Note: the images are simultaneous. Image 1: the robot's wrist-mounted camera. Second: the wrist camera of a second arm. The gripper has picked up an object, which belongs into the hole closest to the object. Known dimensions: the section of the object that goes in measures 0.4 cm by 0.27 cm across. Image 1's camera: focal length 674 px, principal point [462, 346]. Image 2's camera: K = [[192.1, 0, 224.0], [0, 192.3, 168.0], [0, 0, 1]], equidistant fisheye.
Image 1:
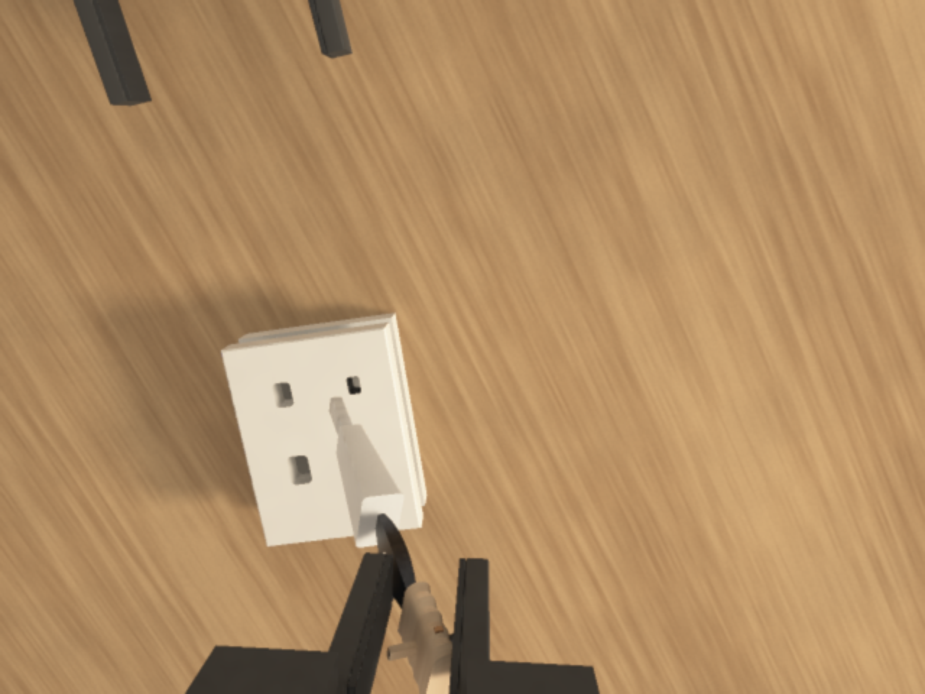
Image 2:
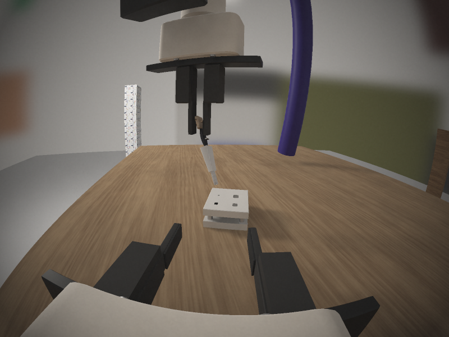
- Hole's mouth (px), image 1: [353, 385]
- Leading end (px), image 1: [335, 404]
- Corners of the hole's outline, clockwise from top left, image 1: [345, 377], [358, 375], [362, 393], [349, 395]
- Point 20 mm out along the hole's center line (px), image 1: [336, 412]
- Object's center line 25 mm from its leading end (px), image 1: [364, 480]
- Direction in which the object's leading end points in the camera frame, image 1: [-0.36, -0.50, 0.79]
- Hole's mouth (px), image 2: [216, 203]
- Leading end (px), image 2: [216, 184]
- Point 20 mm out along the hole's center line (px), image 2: [216, 183]
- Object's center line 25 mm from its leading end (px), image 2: [209, 158]
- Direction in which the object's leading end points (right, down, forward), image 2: [0.27, 0.95, -0.13]
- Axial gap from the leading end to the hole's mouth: 19.4 mm
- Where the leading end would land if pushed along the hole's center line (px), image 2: [215, 204]
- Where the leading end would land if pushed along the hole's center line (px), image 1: [352, 378]

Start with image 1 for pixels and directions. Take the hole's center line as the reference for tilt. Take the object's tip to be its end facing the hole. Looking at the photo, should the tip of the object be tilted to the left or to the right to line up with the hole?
To the right.

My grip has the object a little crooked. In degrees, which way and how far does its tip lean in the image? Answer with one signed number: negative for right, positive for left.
22.7°

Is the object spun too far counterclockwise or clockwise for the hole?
Clockwise

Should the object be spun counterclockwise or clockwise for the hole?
Counterclockwise

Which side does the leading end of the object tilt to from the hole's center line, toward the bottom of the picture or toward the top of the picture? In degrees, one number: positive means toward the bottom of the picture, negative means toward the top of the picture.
-17.3

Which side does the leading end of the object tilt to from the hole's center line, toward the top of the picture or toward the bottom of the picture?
Up

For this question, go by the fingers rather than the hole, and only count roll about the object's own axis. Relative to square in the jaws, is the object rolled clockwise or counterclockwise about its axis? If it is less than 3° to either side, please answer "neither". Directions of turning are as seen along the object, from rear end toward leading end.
Clockwise

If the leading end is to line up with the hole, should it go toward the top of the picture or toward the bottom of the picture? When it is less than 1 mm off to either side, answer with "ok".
Down

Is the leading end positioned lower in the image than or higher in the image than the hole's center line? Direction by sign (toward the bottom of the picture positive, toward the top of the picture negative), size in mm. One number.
-1.6

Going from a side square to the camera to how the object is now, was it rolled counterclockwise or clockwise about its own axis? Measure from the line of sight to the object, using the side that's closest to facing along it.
Clockwise
